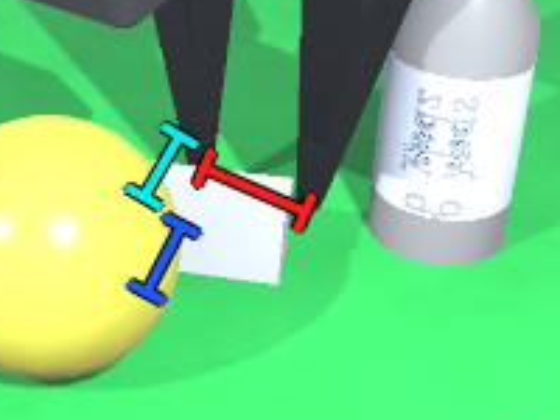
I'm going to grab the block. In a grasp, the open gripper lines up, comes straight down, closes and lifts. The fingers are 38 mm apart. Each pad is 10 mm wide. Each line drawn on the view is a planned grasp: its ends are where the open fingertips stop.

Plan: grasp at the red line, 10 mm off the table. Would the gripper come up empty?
Yes
